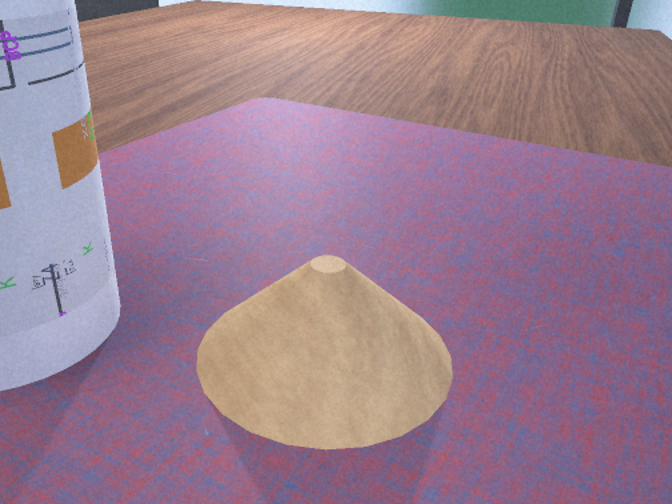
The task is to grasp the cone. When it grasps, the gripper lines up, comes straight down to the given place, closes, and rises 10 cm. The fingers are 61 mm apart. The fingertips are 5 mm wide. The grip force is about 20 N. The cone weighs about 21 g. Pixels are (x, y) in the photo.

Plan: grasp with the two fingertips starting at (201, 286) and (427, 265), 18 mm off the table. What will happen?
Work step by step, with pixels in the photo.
Way in: clear.
The fingers overlap it by 6 mm from their tips.
They meet a corner or a slope.
That's too steep for friction to hold.
Answer: It slips out as the fingers close.
